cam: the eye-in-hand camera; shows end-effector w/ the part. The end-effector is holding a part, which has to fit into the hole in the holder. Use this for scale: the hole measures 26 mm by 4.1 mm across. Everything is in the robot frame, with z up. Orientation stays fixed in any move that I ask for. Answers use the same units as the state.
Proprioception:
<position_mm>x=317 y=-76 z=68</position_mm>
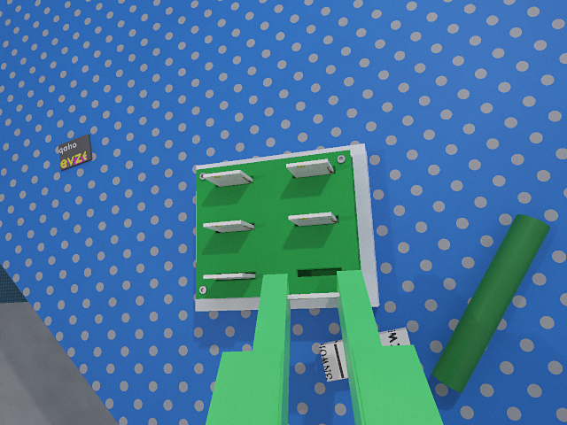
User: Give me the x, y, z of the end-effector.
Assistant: x=317 y=-76 z=68
